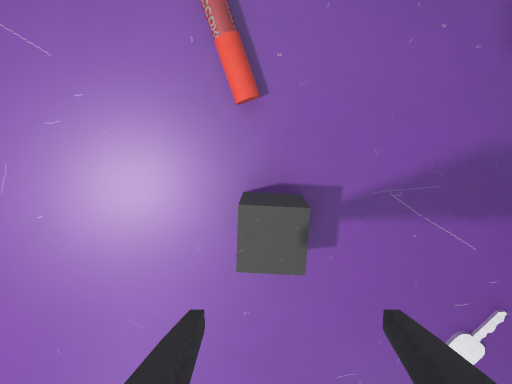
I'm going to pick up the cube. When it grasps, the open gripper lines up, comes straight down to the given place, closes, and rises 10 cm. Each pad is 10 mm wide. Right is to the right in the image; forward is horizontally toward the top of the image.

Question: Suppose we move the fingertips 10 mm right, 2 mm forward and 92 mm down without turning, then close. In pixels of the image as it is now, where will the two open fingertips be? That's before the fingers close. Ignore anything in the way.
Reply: (245, 233) and (342, 232)

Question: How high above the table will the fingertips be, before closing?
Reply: 18 mm

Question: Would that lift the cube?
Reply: No.

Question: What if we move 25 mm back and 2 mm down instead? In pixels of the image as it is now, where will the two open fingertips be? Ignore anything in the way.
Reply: (207, 374) and (376, 375)

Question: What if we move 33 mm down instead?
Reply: (218, 277) and (355, 277)

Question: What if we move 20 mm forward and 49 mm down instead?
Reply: (222, 227) and (347, 226)

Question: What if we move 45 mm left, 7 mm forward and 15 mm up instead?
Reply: (51, 326) and (256, 326)

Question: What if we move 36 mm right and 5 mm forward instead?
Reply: (303, 306) and (486, 306)

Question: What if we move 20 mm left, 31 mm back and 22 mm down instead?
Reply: (173, 351) and (314, 352)

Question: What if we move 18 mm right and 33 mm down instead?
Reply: (257, 277) and (394, 277)
